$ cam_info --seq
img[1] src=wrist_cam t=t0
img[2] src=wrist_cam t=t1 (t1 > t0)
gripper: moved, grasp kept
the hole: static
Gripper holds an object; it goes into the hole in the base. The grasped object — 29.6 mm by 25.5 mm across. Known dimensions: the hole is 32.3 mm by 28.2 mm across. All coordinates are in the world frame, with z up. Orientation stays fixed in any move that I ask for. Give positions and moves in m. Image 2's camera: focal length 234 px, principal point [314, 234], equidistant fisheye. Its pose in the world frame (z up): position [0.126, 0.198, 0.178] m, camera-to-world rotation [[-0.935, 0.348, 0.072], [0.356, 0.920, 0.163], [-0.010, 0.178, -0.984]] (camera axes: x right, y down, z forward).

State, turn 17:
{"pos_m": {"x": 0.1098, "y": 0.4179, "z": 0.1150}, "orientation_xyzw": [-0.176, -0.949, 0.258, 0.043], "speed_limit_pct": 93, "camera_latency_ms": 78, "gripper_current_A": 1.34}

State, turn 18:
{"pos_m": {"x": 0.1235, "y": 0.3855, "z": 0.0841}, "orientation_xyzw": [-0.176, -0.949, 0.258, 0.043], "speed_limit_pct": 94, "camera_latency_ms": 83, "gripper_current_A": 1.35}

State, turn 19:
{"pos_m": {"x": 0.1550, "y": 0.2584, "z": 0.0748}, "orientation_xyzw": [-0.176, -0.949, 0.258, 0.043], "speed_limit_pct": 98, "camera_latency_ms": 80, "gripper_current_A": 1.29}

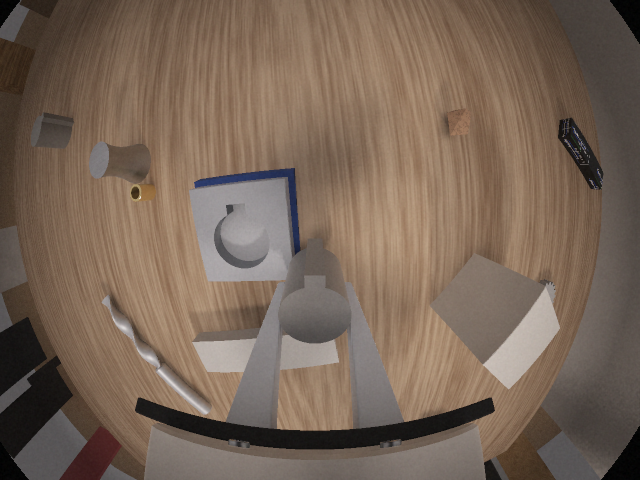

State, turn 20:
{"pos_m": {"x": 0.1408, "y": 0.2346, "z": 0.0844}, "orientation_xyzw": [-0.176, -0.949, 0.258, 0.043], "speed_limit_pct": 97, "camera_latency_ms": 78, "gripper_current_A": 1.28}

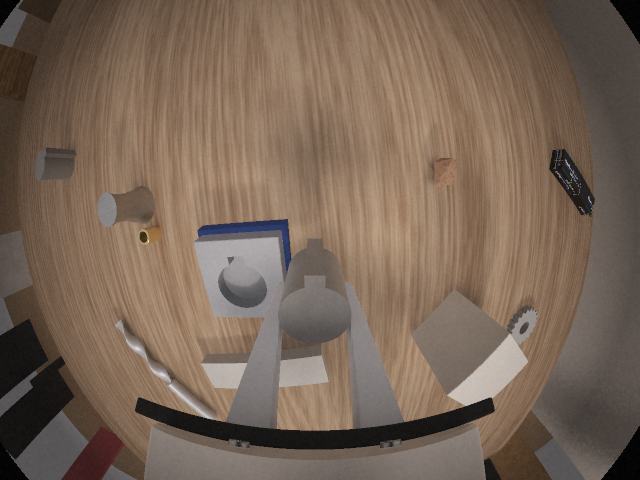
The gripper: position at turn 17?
{"x": 0.1098, "y": 0.4179, "z": 0.1150}
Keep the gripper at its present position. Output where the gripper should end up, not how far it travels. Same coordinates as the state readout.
{"x": 0.1408, "y": 0.2346, "z": 0.0844}
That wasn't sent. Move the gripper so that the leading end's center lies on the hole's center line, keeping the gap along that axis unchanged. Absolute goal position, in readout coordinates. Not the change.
{"x": 0.1829, "y": 0.2330, "z": 0.0829}
